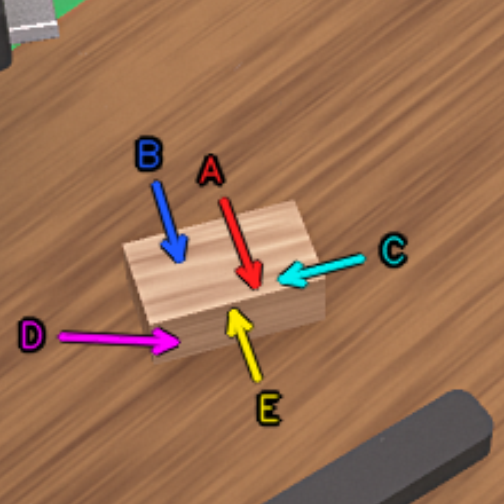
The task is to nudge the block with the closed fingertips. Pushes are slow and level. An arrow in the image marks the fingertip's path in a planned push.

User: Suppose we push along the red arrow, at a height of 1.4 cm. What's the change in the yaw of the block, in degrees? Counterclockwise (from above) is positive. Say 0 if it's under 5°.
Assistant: -26
